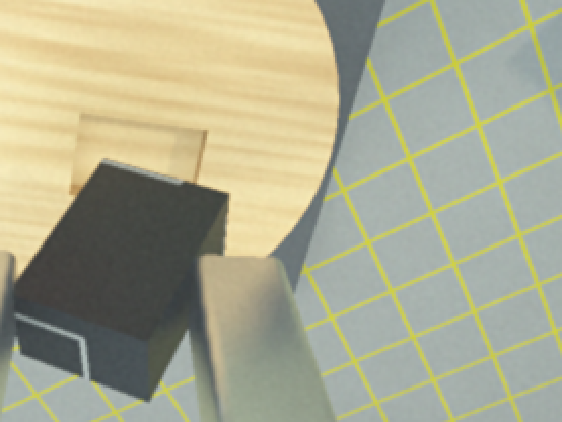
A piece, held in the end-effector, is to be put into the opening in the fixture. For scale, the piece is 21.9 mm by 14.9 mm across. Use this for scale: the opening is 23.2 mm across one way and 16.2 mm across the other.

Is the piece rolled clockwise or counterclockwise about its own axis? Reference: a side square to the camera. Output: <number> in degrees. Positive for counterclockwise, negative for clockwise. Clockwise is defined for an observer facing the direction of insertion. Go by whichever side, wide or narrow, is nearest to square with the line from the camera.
22

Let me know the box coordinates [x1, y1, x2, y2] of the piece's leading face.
[103, 157, 230, 258]

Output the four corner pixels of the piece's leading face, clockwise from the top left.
(103, 157), (230, 192), (225, 258), (107, 222)

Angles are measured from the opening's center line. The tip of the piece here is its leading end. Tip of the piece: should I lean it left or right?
Left.

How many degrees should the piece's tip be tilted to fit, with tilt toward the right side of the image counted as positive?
-27°

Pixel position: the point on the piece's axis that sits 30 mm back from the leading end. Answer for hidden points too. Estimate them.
(83, 341)

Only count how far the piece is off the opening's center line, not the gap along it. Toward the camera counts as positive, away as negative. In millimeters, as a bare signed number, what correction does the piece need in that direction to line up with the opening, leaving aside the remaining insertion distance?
1.2

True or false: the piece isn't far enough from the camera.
False

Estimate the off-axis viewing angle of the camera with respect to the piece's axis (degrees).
49°

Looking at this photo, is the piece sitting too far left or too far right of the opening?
It's sitting too far right.

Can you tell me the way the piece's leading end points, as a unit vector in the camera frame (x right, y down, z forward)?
[0.44, -0.70, 0.56]

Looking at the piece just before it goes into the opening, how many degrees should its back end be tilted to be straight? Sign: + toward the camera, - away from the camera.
+17°

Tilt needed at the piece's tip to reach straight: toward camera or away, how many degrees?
Away, 17°

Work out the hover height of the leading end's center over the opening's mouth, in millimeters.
17.5 mm

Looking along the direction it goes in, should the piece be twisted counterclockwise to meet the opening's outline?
No.

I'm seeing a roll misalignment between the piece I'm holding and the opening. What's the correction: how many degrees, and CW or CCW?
7° CW

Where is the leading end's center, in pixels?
(165, 208)

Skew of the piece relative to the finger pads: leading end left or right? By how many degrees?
Right, 25°

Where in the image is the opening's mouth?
(137, 163)

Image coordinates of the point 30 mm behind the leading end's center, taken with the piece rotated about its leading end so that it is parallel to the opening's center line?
(175, 305)

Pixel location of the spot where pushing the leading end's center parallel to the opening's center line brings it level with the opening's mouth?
(160, 167)
